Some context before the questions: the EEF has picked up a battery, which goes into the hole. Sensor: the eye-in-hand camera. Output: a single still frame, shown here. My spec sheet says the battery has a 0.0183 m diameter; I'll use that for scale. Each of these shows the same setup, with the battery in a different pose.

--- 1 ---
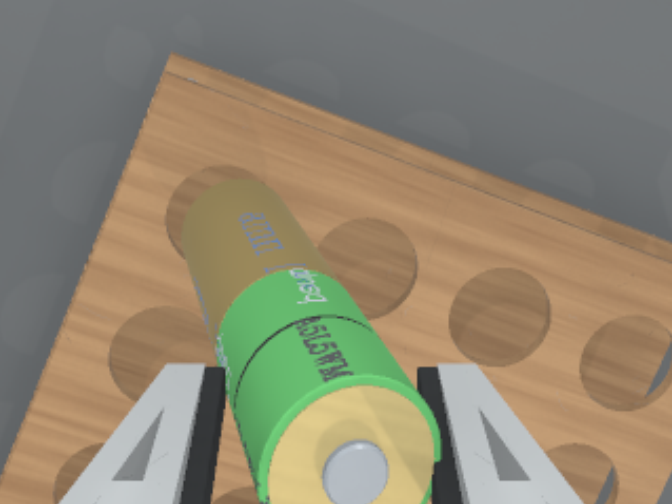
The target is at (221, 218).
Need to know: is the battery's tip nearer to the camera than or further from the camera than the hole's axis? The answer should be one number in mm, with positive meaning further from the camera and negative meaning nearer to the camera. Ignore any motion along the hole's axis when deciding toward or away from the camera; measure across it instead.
-0.2
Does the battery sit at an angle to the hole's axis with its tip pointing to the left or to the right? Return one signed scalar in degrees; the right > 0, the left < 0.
-9
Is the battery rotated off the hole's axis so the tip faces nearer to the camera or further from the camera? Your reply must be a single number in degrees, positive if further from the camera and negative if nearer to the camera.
3

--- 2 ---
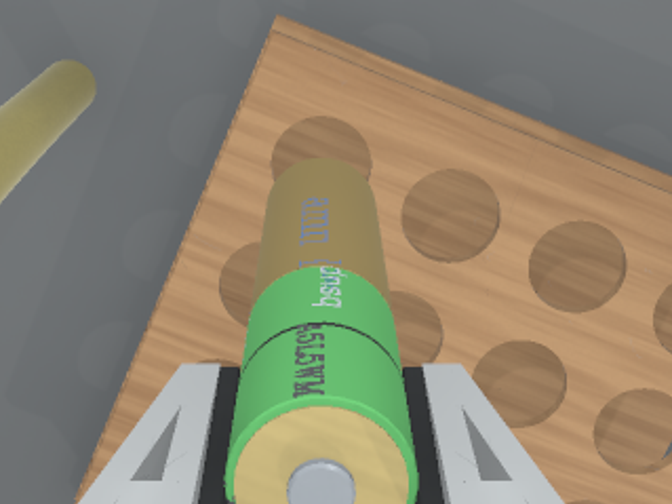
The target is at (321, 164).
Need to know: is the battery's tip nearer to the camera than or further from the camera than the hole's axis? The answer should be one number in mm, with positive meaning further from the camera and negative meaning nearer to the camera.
0.0
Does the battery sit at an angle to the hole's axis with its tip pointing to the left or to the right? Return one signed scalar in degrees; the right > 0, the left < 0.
0
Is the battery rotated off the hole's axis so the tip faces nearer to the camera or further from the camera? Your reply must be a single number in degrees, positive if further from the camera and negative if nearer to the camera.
0

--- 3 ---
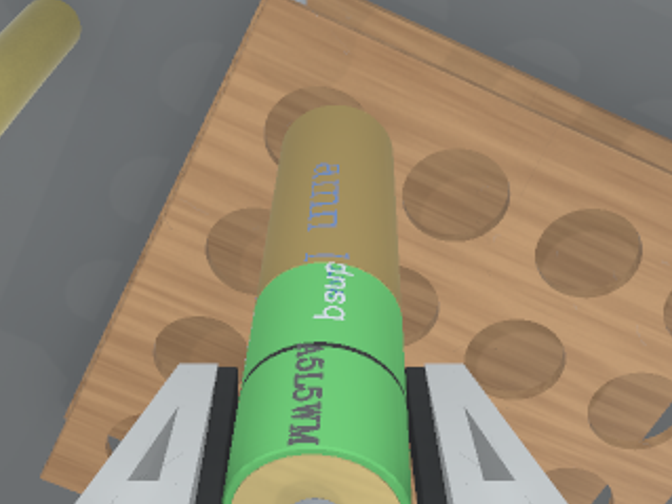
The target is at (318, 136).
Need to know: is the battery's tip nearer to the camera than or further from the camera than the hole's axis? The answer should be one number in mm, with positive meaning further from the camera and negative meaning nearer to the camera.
-2.5
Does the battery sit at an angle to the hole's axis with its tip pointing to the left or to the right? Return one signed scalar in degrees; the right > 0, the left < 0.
0
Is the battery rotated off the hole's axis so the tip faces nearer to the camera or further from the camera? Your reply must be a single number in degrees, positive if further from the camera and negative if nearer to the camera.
-2

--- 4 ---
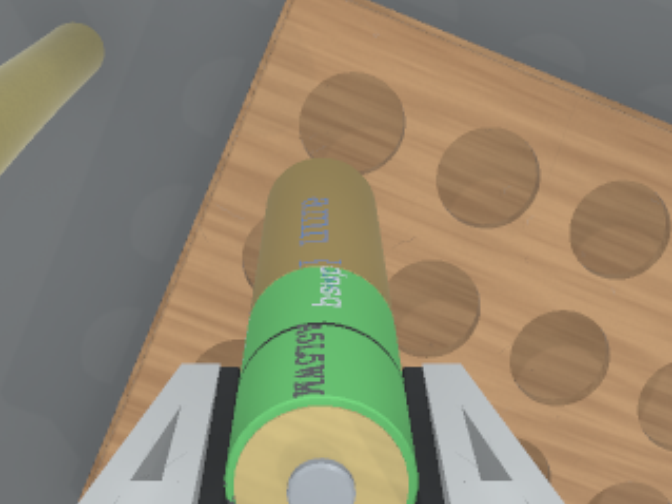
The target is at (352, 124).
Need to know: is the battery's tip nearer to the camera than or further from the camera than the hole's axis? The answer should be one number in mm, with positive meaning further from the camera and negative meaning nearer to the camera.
9.5
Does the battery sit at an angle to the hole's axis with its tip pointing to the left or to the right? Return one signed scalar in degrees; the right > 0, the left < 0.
3
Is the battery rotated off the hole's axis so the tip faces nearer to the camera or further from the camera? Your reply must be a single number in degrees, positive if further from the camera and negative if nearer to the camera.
-1
